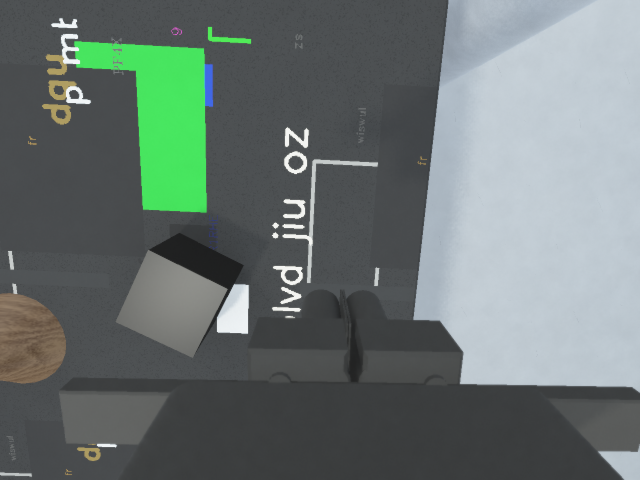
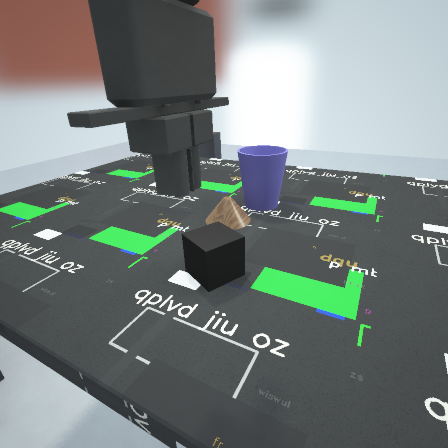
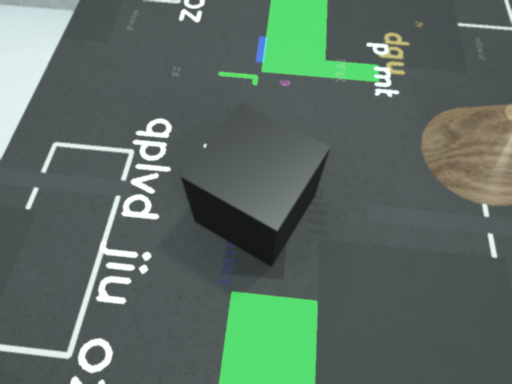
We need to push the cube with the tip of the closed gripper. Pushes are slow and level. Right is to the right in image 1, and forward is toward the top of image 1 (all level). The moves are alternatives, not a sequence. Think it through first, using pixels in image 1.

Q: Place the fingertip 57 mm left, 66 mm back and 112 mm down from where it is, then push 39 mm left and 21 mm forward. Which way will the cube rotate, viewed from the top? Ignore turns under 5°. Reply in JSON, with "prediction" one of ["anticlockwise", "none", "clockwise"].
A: Center of mass: (185, 291)
Path: (246, 340) to (186, 312)
Looking along the push, its line passes 12 mm left of the center of mass.
Pushing on the left turns it clockwise.
Answer: {"prediction": "clockwise"}

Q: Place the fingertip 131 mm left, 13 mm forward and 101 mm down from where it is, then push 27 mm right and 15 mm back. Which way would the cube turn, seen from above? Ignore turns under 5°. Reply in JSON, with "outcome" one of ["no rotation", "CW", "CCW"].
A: Center of mass: (185, 291)
Path: (118, 232) to (164, 255)
Looking along the push, its line passes 22 mm left of the center of mass.
Pushing on the left turns it clockwise.
Answer: {"outcome": "CW"}

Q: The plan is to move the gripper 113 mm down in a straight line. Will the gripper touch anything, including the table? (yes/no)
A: Path of the gripper's tip: (341, 320) to (330, 247)
Height above the table: 142 mm to 29 mm
Nothing is in the way.
Answer: no

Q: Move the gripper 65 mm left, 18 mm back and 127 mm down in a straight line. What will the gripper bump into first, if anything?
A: Path of the gripper's tip: (341, 320) to (236, 267)
Height above the table: 142 mm to 15 mm
After 108 mm, a finger hits the cube at (229, 286).
Answer: The cube
